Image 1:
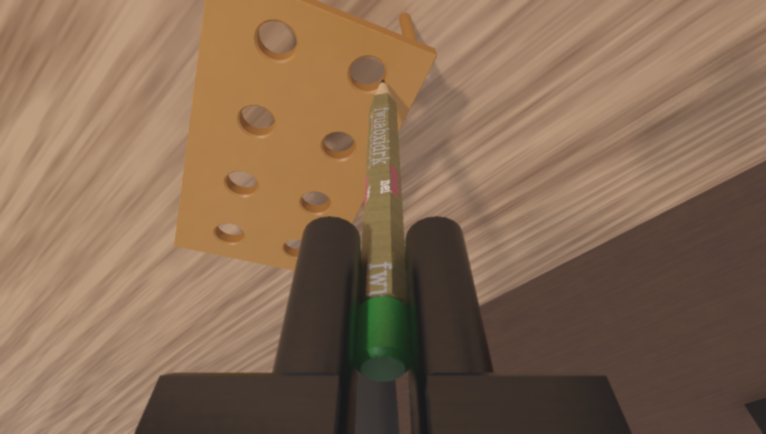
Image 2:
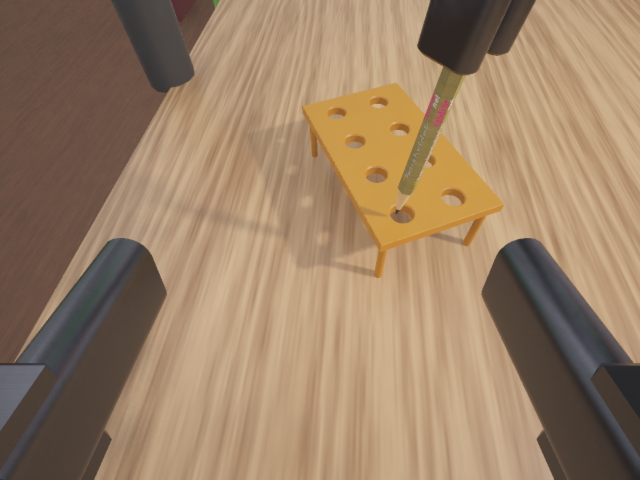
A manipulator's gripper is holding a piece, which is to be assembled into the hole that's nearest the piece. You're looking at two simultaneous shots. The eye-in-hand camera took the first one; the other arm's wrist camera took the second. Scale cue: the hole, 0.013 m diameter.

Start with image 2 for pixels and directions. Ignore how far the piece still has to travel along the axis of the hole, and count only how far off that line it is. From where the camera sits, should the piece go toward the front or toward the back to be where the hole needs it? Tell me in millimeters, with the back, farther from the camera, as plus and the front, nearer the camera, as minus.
+4.3 mm

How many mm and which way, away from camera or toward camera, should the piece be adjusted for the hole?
4.3 mm away from the camera.

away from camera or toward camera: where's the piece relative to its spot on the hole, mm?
toward camera, 4.3 mm

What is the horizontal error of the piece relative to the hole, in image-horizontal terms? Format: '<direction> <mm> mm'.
left 2.9 mm

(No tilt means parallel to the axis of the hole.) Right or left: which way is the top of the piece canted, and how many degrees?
Right, 6.2 degrees

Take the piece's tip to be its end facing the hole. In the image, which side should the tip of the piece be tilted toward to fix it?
Right

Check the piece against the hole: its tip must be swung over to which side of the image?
Right
